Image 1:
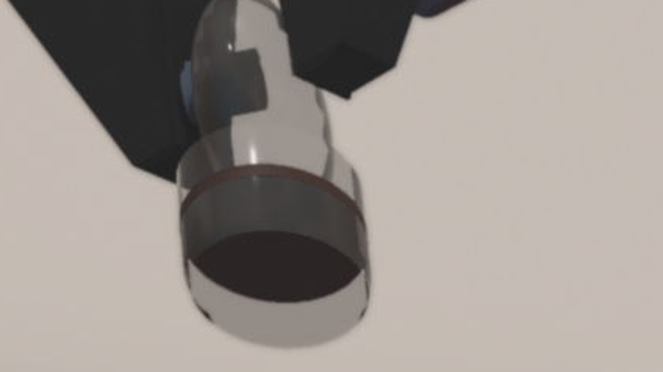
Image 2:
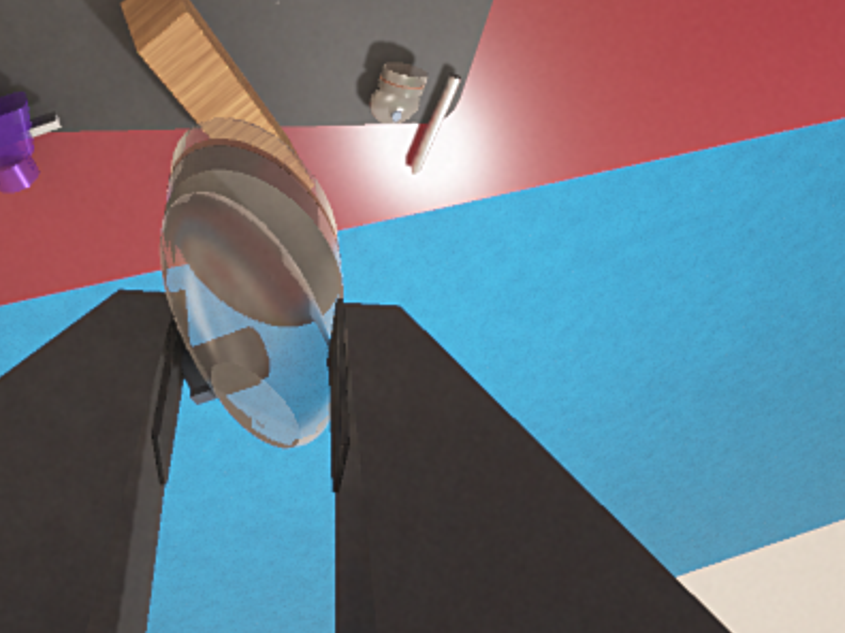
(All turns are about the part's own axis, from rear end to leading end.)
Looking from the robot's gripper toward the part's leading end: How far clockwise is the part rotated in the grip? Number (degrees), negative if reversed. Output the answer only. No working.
-29
